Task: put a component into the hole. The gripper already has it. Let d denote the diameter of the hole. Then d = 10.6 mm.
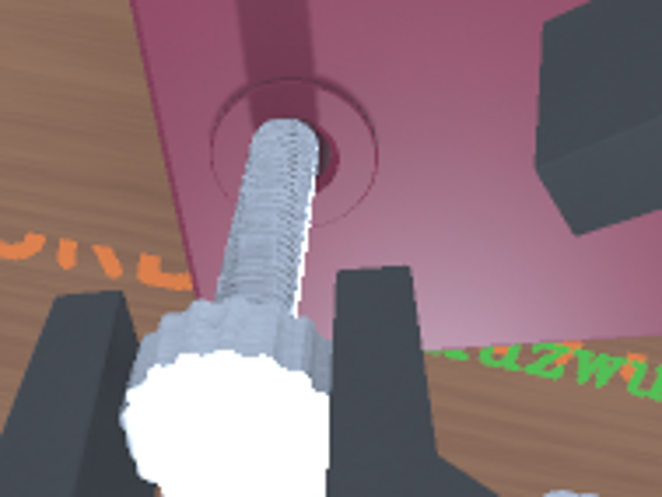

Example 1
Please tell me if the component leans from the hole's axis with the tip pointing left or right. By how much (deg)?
right, 1°
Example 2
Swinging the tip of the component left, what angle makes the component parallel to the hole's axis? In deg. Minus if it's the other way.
1
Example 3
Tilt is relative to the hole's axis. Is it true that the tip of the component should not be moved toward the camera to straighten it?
Yes
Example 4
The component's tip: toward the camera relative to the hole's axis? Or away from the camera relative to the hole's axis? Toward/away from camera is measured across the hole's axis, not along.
toward
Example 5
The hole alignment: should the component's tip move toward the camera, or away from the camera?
away
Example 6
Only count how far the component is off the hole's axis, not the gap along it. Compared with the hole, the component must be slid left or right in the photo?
Right
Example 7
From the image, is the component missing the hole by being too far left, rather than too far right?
Yes
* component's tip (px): x=285, y=146
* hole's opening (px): x=293, y=158
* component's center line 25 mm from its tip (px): x=267, y=244
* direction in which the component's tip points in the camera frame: [0.04, -0.68, 0.73]
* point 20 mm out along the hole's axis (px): x=282, y=229
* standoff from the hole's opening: 0.0026 m
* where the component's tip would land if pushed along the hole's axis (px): x=287, y=138
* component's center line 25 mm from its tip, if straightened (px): x=270, y=237
